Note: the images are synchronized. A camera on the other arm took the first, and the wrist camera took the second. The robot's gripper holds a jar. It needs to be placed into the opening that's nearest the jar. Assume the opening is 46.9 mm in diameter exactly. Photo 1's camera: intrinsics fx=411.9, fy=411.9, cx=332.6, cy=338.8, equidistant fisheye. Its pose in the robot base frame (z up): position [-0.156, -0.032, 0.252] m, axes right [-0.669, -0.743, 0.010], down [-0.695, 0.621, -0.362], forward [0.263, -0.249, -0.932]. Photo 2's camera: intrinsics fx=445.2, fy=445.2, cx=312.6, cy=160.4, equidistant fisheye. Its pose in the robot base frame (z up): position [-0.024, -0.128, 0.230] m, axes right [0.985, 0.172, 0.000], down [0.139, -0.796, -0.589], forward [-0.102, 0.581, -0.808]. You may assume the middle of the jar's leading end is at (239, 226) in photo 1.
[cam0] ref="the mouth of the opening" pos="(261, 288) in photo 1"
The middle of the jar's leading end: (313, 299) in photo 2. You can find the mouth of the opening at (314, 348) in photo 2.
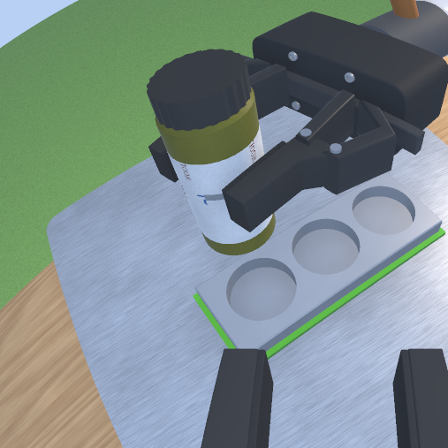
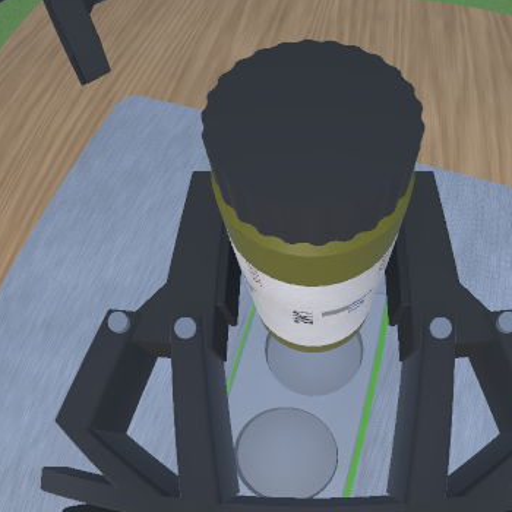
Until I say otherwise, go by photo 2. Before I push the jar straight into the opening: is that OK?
Yes. It's lined up and straight, so guide it straight in.
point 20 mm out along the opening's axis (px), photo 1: (256, 272)
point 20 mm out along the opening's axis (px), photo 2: (314, 339)
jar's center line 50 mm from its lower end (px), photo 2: (313, 232)
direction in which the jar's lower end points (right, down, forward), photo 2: [0.00, 0.59, 0.81]
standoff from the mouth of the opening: 69.5 mm
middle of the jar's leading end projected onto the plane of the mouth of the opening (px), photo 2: (313, 344)
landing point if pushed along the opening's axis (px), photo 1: (259, 290)
